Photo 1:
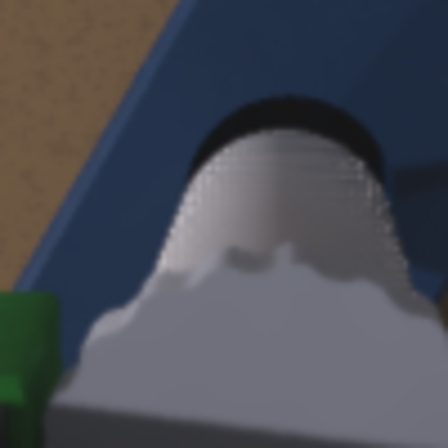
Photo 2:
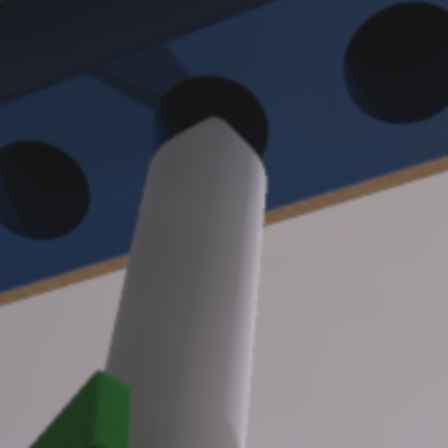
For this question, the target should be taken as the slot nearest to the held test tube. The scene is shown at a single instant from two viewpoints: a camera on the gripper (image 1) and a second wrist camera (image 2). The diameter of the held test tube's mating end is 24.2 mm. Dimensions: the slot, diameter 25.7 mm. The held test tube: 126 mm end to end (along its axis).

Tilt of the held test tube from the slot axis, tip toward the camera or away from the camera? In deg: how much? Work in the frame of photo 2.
toward, 2°
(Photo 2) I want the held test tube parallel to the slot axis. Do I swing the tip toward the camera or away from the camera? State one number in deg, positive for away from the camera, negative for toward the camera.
+2
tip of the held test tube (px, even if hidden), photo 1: [286, 209]
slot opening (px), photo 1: [289, 199]
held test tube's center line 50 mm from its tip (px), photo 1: [283, 283]
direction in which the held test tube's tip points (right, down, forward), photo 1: [0.00, -0.08, 1.00]
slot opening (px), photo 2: [209, 132]
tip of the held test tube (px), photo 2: [214, 130]
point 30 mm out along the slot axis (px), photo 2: [197, 202]
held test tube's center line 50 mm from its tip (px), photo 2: [194, 264]
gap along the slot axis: 0.2 mm
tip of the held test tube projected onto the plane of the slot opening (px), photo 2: [214, 129]
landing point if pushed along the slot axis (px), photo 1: [286, 209]
